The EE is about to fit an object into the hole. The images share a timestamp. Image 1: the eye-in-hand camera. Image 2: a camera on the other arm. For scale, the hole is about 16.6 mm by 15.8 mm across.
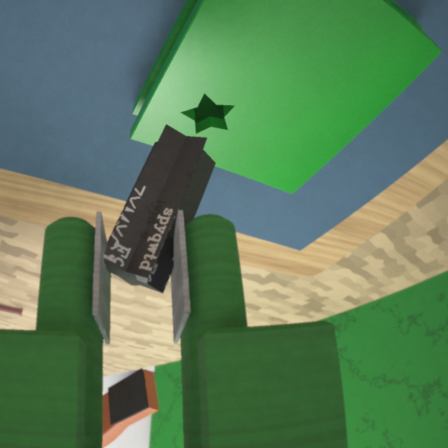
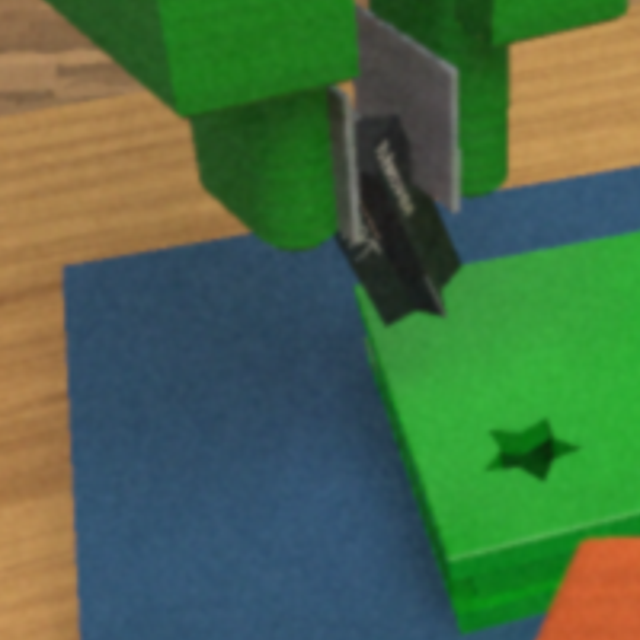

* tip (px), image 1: [185, 146]
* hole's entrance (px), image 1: [208, 115]
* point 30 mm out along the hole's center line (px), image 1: [214, 195]
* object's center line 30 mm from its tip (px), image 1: [131, 267]
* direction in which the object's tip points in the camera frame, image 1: [0.40, -0.87, 0.28]
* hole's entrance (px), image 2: [529, 449]
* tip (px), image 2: [414, 287]
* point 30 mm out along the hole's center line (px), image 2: [515, 293]
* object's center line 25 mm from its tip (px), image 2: [359, 177]
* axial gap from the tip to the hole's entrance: 27.6 mm
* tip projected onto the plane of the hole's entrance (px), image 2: [437, 429]
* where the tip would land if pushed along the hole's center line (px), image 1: [183, 75]

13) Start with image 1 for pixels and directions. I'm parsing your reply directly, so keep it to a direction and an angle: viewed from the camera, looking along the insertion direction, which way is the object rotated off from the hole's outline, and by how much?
counterclockwise 21.2°

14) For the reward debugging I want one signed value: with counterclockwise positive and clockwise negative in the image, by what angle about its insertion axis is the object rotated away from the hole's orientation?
21.2°

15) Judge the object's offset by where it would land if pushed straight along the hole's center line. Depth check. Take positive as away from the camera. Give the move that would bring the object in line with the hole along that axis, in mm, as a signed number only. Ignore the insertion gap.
+15.1

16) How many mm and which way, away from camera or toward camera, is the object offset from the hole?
15.1 mm toward the camera.

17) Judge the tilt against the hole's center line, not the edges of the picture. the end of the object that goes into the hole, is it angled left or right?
right

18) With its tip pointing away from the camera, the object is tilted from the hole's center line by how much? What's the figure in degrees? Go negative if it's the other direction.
-9.7

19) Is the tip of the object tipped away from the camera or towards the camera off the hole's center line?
towards

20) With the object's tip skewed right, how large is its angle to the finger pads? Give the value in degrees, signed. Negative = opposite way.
24.2

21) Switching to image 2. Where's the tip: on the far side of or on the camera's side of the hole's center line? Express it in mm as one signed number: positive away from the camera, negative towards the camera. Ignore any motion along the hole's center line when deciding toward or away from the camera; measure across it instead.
7.7
